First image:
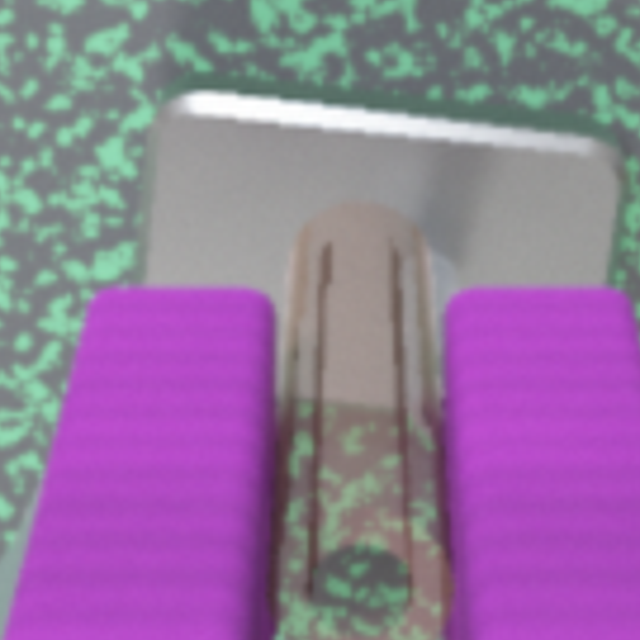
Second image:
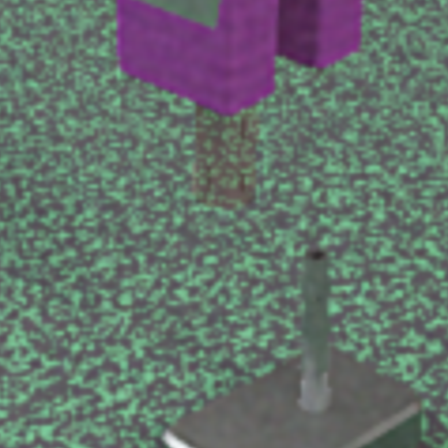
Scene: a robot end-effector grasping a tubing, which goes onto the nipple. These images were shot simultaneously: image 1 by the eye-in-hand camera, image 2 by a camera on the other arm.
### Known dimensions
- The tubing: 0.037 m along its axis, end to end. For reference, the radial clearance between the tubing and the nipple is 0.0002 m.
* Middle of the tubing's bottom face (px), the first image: (360, 265)
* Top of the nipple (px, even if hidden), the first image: (438, 413)
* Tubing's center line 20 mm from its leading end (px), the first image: (360, 420)
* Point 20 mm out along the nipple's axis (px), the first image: (449, 556)
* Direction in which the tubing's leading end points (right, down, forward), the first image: [0.00, -0.36, 0.93]
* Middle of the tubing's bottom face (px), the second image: (224, 195)
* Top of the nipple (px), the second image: (316, 255)
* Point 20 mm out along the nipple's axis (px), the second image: (318, 119)
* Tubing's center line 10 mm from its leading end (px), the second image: (226, 129)
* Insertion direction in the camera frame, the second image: [0.03, 0.85, 0.53]
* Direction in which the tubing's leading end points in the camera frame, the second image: [-0.02, 0.83, 0.56]
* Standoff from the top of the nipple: 7 mm
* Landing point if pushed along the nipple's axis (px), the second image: (225, 241)
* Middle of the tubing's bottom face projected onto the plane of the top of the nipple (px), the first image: (360, 226)
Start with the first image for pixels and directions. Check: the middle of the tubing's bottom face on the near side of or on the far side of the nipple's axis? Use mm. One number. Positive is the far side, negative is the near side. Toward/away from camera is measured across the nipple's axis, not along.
-12
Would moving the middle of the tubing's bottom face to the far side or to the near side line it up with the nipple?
Far side
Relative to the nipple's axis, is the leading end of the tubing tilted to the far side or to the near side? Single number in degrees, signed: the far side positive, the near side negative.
-4
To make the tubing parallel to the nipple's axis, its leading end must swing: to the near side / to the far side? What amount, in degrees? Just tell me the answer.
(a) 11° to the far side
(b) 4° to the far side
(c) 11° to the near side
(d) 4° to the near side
b
